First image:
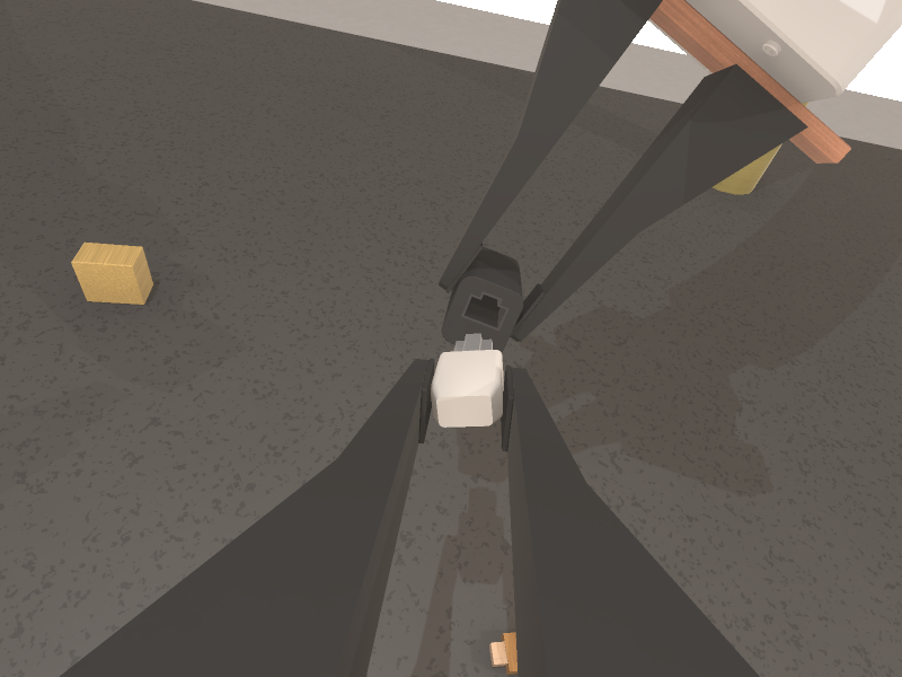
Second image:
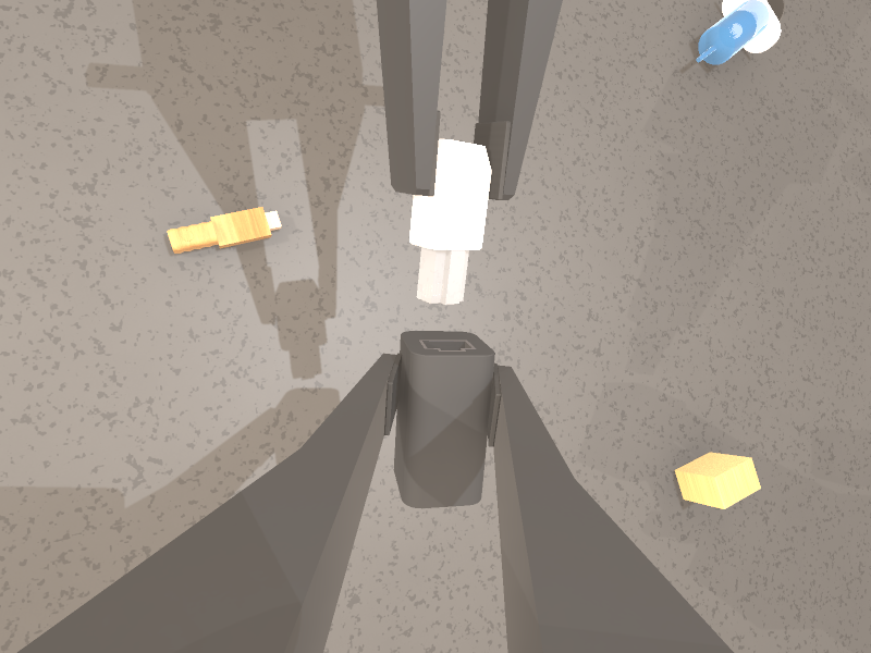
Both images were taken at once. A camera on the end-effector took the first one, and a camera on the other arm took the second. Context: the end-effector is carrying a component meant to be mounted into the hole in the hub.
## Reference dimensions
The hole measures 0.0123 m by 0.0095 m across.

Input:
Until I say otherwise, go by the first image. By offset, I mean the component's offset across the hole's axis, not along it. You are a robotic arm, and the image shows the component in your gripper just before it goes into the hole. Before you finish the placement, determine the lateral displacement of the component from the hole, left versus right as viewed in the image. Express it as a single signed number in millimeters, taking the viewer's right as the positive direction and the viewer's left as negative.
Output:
-2.1 mm
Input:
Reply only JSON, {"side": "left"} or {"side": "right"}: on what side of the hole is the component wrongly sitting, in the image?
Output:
{"side": "left"}
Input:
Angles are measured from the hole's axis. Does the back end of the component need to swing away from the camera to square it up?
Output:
Yes
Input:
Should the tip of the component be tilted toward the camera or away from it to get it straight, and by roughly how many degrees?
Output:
Toward the camera, 3°
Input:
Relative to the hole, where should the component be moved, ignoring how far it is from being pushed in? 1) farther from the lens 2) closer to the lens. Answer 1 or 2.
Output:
2
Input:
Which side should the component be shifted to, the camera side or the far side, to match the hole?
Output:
The camera side, 9.1 mm.
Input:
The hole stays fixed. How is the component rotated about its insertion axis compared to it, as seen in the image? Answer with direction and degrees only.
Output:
counterclockwise 26 degrees
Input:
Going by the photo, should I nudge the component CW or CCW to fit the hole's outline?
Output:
Nudge it 26° CW.
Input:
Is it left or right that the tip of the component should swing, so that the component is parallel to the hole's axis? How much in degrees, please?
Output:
left, 1 deg
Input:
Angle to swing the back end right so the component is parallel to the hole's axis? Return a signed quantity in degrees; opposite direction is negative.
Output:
1
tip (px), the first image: (475,349)
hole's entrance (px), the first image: (485,312)
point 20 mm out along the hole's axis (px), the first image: (483,336)
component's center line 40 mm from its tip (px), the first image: (465,407)
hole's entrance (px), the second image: (446,344)
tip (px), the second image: (439,300)
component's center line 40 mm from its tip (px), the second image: (456,151)
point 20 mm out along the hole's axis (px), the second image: (452,270)
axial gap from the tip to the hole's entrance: 0.0103 m
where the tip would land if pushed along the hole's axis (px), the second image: (437,335)
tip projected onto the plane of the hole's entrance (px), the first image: (476,336)
